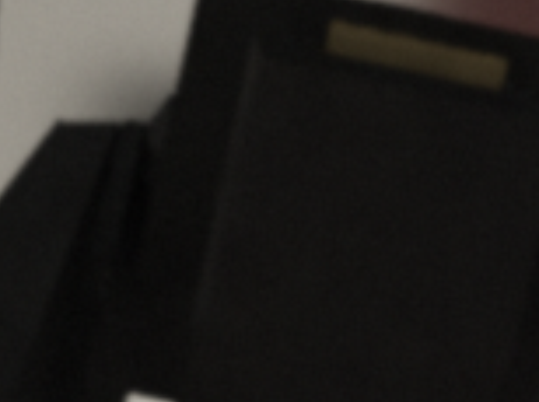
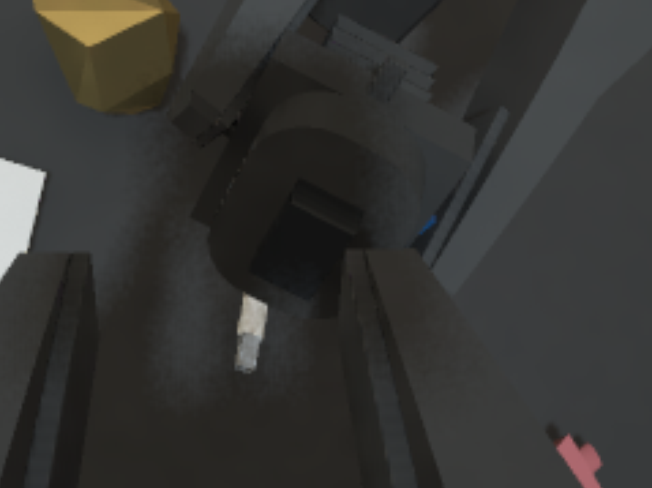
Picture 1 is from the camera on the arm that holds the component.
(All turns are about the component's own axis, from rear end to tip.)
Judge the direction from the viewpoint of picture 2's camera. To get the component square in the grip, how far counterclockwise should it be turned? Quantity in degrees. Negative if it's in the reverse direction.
-13.2
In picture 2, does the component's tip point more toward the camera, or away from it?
Toward
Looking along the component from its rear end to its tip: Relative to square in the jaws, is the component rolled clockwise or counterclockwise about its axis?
Clockwise
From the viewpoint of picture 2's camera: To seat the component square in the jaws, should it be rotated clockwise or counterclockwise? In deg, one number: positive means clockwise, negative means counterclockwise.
13.2
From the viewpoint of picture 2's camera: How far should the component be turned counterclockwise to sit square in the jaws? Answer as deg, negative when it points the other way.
-13.2
